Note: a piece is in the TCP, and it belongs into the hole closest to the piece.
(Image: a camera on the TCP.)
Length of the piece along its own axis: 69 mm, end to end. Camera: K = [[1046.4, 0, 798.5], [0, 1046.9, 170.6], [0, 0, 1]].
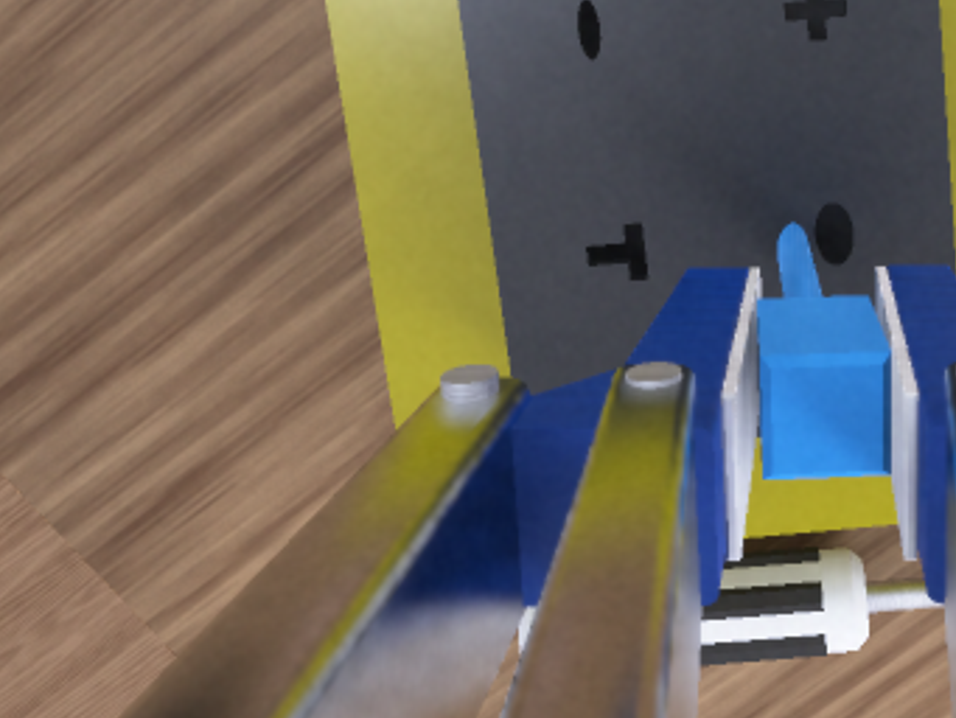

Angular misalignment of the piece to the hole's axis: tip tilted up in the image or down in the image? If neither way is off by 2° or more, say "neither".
neither
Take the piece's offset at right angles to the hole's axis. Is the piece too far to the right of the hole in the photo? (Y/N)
N
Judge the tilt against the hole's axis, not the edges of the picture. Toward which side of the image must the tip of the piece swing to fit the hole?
Right
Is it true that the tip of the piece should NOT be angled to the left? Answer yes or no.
yes
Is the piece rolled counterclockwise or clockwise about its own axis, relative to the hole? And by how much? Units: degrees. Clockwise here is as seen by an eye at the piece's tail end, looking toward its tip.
4° clockwise
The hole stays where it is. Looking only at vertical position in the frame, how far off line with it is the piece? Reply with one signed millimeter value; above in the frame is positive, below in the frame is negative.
-2.4 mm
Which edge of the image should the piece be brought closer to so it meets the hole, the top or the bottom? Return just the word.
top
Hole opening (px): (834, 234)
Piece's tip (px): (793, 250)
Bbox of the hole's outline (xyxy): [814, 202, 853, 265]
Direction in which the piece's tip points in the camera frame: [-0.05, -0.17, 0.98]
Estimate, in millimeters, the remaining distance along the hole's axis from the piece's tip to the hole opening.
Can't tell exactly from nearly end-on: probably 0 to 9 mm. A side view would help.
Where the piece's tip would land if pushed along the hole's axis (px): (792, 248)
